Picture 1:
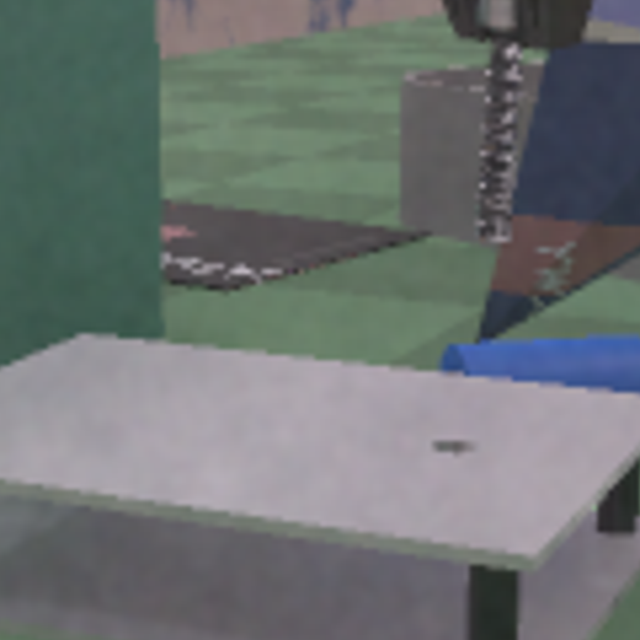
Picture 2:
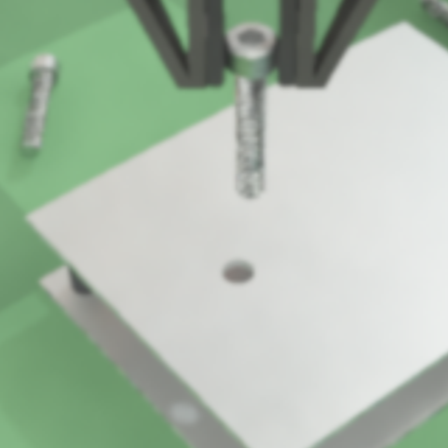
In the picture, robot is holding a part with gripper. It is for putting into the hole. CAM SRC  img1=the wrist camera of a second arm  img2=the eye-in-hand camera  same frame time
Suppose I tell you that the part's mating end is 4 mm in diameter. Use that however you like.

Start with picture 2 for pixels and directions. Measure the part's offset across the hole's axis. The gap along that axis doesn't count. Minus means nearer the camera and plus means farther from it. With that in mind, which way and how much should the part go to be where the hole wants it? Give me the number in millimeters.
+5.1 mm
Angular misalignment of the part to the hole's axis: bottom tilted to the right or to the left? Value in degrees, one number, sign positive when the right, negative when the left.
0
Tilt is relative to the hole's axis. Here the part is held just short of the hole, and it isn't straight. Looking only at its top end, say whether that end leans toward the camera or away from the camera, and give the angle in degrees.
Toward the camera, 2°
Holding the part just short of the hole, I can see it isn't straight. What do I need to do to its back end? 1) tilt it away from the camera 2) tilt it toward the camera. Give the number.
1
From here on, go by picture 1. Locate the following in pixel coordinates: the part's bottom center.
(492, 237)
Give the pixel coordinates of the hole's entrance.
(454, 446)
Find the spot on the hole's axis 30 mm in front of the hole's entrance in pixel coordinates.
(463, 166)
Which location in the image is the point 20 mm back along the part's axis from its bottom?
(506, 43)
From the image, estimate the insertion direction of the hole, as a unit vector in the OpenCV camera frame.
[-0.01, 0.95, 0.32]
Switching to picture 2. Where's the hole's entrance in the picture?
(238, 271)
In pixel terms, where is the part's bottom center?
(250, 189)
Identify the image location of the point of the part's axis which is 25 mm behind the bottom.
(251, 41)
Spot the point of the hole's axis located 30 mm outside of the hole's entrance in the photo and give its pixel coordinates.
(237, 117)
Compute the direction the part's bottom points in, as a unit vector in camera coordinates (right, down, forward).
[-0.01, 0.50, 0.87]
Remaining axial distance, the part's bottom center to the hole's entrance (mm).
21.9 mm
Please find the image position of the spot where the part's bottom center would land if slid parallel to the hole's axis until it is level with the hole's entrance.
(250, 298)
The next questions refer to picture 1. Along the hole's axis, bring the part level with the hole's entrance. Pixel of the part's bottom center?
(485, 436)
